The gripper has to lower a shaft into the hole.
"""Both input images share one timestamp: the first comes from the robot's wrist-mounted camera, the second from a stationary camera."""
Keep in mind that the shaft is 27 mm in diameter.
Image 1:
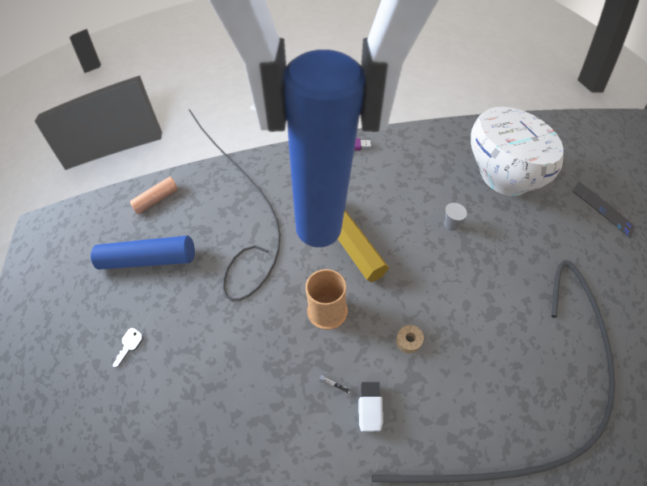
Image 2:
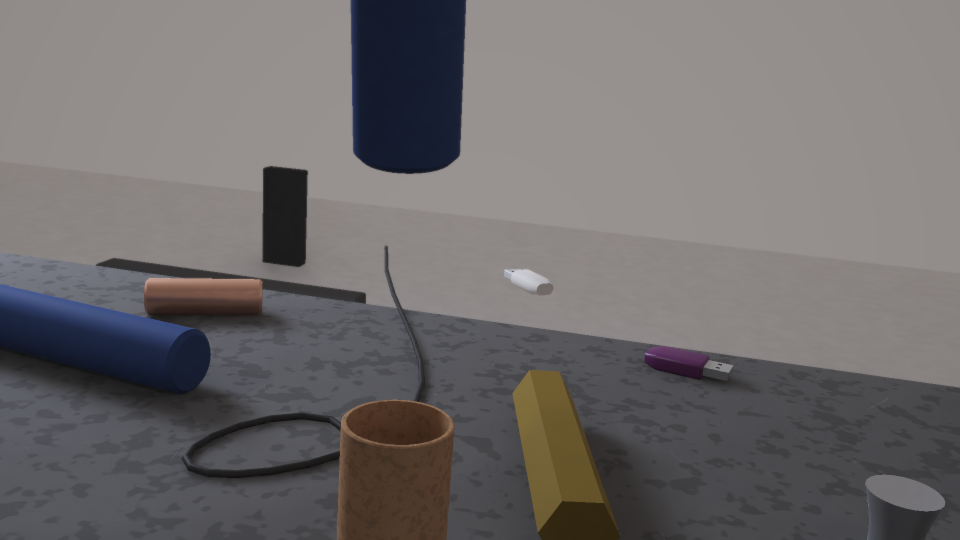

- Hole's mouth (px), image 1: [325, 286]
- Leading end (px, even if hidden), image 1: [318, 228]
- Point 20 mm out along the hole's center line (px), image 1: [324, 273]
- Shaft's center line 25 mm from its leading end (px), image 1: [319, 206]
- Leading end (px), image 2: [406, 158]
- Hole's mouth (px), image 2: [398, 421]
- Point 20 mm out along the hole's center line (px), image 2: [401, 352]
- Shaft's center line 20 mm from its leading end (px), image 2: [407, 80]
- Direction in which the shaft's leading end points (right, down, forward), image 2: [-0.05, 0.90, 0.43]
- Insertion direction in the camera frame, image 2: [-0.07, 0.97, 0.25]
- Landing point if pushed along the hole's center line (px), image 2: [393, 419]
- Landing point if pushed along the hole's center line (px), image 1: [323, 285]
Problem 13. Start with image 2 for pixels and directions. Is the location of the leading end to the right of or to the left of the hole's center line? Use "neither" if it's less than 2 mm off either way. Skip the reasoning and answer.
neither
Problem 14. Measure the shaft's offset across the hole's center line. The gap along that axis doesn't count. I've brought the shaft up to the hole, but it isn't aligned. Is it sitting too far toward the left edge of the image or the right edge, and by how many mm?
The left edge, 1.4 mm
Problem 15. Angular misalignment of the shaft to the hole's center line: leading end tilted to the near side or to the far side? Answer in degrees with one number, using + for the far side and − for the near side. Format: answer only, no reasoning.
11
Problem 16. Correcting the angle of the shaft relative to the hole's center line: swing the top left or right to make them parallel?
Right
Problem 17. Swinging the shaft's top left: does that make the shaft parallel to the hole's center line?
No
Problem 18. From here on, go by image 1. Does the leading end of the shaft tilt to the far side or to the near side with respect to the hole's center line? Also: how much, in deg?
11° to the far side
